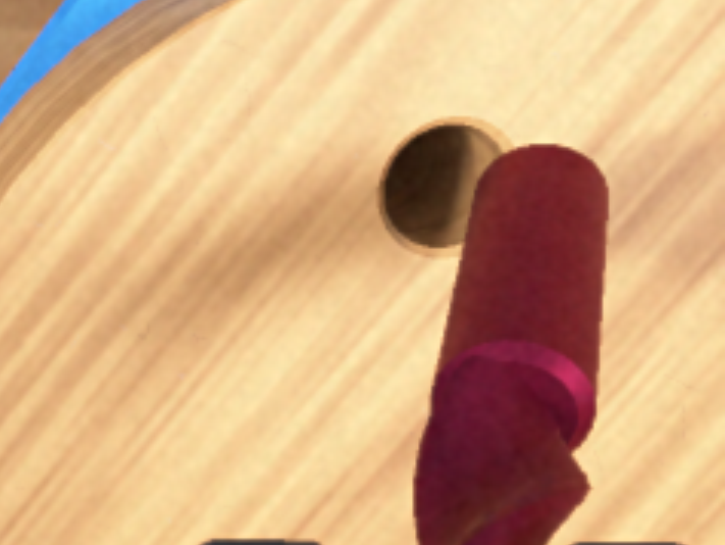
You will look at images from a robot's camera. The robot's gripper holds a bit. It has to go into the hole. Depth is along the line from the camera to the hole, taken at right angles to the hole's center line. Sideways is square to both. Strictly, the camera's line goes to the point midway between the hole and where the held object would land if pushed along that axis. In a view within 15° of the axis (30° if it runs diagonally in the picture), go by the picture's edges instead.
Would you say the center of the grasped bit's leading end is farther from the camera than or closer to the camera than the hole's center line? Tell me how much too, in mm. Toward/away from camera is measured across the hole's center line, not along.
farther, 2.5 mm
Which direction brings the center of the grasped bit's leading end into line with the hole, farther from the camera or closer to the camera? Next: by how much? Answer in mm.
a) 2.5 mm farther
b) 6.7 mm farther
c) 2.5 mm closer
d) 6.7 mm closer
c
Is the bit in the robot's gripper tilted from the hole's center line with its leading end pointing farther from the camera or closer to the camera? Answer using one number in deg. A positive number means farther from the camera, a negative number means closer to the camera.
20
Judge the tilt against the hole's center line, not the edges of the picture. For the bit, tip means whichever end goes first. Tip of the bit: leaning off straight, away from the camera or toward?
Away
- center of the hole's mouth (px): (450, 188)
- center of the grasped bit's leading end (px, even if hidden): (540, 195)
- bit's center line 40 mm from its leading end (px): (503, 459)
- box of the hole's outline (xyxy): [386, 125, 513, 249]
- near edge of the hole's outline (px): (394, 165)
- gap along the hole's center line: 9.4 mm
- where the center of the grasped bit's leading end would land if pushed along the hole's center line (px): (488, 174)
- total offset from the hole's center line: 3.4 mm
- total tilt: 30°
